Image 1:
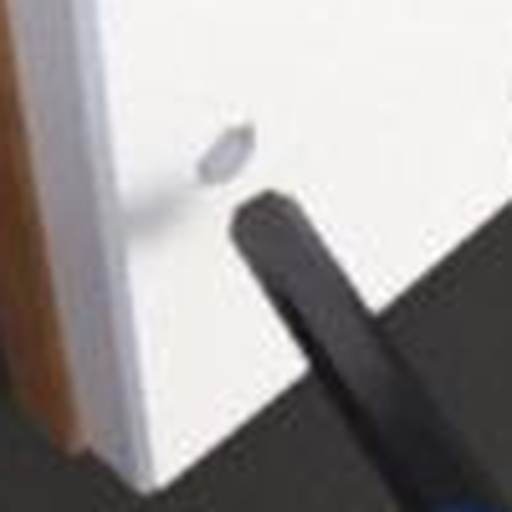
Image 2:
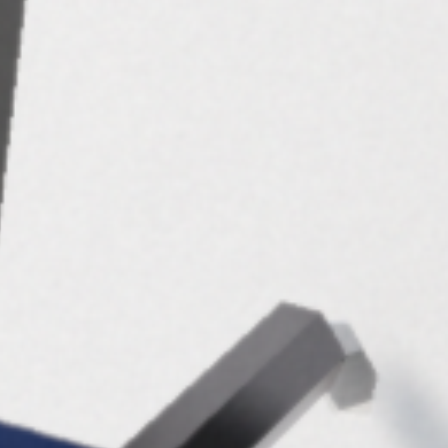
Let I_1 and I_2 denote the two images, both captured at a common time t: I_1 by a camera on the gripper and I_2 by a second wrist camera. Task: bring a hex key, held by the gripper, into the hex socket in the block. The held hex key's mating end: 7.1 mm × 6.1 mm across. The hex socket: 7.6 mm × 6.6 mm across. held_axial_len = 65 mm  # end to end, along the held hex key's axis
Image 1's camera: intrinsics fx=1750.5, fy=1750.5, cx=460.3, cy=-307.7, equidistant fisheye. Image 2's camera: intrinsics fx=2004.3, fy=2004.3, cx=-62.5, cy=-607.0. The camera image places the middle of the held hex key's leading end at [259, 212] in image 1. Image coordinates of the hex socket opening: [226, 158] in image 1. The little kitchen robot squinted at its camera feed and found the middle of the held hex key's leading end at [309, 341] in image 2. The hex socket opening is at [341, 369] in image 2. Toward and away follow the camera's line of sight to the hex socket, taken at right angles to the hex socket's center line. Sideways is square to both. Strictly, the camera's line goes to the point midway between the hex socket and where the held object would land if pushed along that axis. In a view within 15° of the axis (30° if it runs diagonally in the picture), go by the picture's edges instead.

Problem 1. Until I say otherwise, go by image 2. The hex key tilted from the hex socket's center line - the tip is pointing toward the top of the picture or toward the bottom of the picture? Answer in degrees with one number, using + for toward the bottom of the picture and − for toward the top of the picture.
-16
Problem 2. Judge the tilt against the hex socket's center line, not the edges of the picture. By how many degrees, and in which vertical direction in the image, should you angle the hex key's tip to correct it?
16° down
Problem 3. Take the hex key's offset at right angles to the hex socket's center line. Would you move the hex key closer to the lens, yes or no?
No
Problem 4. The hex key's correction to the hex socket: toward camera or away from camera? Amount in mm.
Away from camera, 2.8 mm.
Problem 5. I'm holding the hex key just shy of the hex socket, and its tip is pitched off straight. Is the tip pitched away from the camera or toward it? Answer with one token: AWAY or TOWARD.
AWAY
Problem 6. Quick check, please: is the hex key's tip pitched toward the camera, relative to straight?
No
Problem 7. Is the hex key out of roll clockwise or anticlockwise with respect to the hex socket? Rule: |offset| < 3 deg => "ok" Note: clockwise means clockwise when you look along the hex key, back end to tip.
Clockwise
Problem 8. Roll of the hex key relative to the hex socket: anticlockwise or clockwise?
Clockwise
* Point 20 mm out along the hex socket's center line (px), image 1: [393, 288]
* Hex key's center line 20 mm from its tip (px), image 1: [364, 373]
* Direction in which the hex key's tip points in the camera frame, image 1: [-0.50, -0.46, 0.73]
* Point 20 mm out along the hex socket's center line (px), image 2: [138, 438]
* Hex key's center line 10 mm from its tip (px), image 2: [240, 406]
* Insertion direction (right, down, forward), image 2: [0.85, 0.00, 0.52]
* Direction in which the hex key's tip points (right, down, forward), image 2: [0.65, -0.13, 0.75]
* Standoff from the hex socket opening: 4.2 mm
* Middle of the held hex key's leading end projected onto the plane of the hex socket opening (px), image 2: [350, 327]
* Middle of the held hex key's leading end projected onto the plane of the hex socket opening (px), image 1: [226, 186]
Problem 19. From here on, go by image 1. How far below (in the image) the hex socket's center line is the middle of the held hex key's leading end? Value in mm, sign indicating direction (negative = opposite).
+2.0
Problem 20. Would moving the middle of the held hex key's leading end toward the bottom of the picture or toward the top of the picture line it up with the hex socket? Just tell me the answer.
Up
